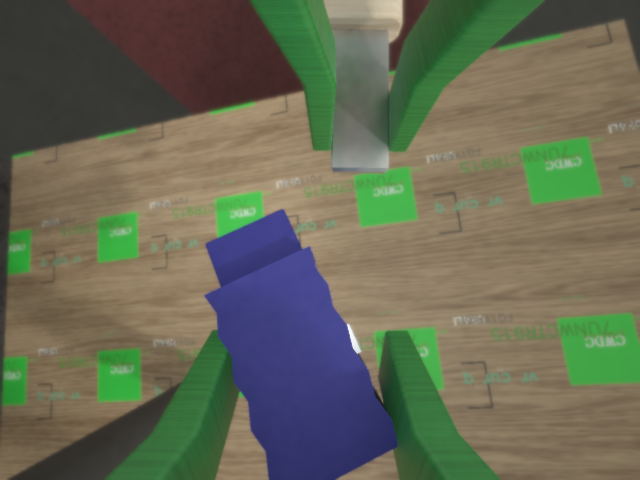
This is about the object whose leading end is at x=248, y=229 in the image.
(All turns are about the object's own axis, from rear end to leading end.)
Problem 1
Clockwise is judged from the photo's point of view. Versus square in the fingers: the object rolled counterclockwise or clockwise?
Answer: counterclockwise

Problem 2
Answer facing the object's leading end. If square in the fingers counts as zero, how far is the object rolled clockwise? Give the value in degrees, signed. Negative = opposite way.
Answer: 3
